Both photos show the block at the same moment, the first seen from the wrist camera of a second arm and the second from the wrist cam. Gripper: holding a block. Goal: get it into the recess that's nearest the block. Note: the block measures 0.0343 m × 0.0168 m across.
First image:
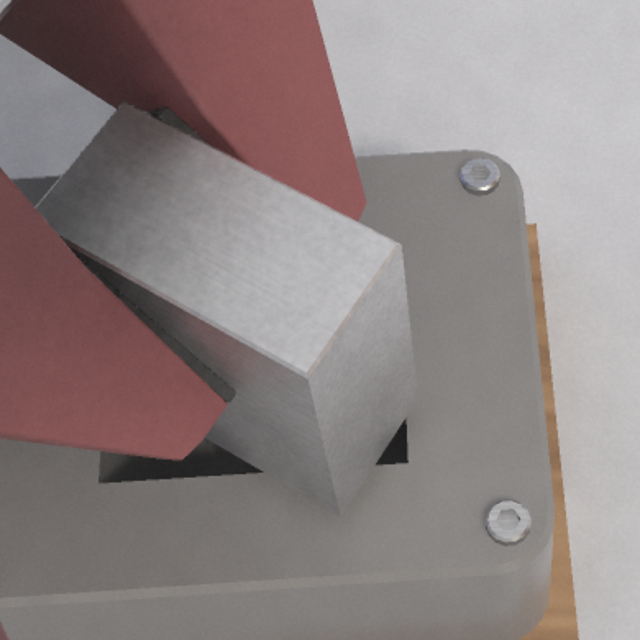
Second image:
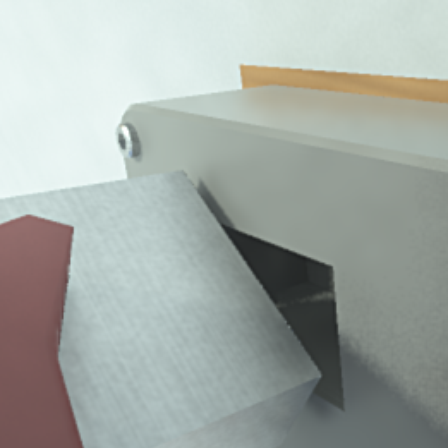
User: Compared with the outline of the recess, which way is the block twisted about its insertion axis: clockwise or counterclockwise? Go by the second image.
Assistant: It's twisted clockwise.

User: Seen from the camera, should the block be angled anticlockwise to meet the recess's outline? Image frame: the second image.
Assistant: Yes

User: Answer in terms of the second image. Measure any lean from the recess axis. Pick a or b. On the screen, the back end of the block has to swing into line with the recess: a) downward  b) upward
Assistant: a

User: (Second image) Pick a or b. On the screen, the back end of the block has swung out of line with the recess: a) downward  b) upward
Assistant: b

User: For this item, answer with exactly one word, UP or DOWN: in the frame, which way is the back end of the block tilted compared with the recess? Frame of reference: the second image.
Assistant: UP

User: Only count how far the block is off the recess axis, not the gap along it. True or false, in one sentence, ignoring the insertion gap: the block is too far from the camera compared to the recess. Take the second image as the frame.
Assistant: True, it is too far from the camera.
